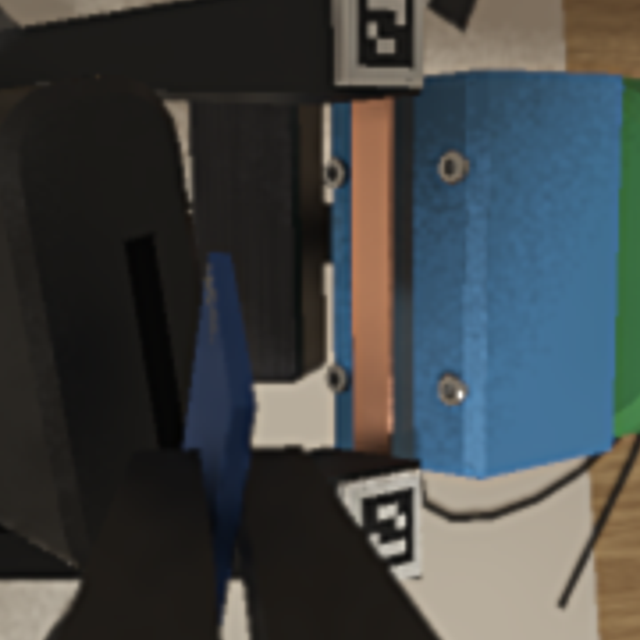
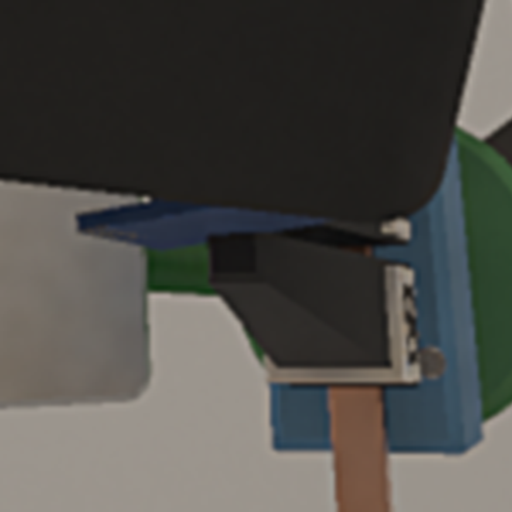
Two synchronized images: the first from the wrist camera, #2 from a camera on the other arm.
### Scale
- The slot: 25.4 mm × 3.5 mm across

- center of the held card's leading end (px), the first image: [204, 364]
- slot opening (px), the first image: [159, 353]
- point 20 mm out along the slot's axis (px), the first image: [256, 375]
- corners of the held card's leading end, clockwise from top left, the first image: [208, 251], [230, 253], [200, 467], [180, 466]
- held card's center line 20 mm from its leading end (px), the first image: [216, 463]
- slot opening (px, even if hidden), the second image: [185, 147]
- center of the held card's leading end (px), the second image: [179, 204]
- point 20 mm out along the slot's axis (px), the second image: [184, 254]
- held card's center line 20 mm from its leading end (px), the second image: [226, 219]
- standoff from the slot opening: 13 mm
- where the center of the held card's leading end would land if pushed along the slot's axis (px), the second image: [179, 131]
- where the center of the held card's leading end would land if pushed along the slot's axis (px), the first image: [143, 350]
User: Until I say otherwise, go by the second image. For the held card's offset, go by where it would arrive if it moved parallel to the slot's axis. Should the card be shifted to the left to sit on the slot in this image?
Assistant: No
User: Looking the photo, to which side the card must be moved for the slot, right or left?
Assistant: Right
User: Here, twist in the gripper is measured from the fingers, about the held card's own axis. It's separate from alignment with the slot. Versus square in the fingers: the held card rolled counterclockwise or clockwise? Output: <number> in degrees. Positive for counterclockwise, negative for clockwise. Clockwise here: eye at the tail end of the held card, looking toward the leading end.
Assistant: -8
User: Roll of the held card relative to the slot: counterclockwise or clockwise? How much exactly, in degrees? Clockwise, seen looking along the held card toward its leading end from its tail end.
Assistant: 11° clockwise
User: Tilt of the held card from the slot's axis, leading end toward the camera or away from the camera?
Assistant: toward
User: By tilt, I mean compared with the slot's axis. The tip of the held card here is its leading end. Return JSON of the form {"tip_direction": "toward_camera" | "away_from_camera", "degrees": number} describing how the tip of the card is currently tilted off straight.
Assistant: {"tip_direction": "toward_camera", "degrees": 28}
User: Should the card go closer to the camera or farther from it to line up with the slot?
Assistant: Closer
